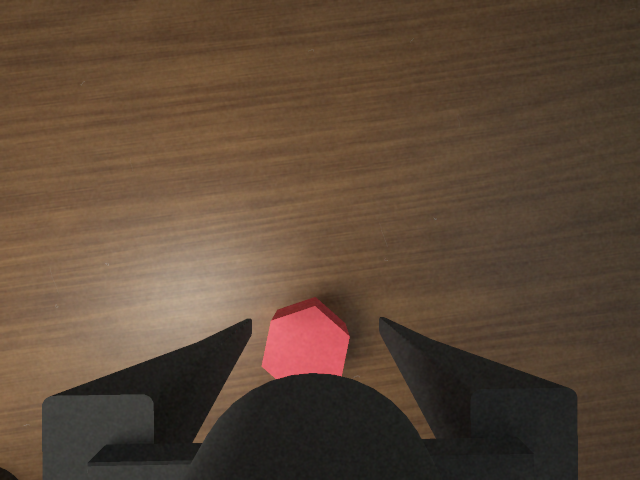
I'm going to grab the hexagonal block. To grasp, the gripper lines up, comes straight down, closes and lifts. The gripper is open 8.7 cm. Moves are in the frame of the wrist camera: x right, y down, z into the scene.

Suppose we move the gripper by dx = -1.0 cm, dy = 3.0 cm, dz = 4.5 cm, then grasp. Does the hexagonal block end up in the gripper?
Yes.

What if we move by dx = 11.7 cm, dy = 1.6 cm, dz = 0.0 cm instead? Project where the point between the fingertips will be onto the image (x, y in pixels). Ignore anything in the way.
(487, 349)

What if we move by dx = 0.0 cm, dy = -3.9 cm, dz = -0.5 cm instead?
(315, 269)

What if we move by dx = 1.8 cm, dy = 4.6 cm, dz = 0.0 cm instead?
(342, 392)
